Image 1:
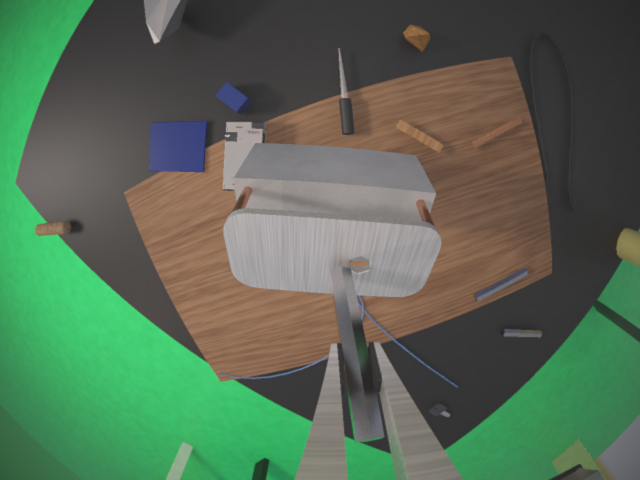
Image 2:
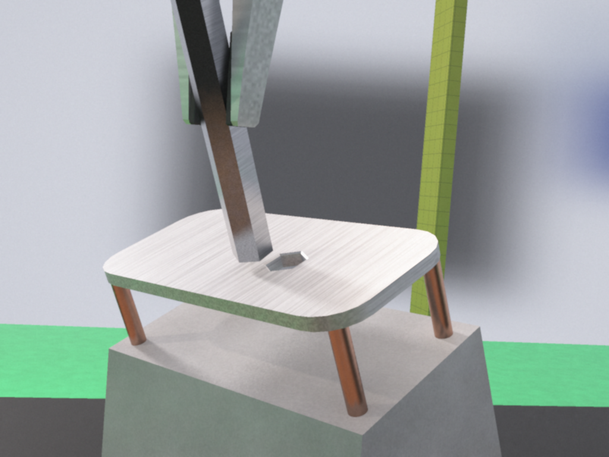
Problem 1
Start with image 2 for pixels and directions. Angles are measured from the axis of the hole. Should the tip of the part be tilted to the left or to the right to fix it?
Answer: The tip should be tilted to the right.
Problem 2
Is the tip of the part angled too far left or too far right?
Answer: Too far left
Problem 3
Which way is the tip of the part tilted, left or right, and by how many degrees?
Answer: Left, 2 degrees
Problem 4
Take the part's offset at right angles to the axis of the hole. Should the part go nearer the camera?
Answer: Yes
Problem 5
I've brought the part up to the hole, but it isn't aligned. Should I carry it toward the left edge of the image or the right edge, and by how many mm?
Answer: The right edge, 7.9 mm
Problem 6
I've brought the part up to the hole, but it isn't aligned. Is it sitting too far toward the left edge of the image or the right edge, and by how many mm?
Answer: The left edge, 7.9 mm
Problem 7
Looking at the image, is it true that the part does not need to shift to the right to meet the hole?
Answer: No
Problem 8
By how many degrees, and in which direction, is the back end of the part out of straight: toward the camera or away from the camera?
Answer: 10°, toward the camera
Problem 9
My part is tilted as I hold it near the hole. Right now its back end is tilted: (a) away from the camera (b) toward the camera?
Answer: b
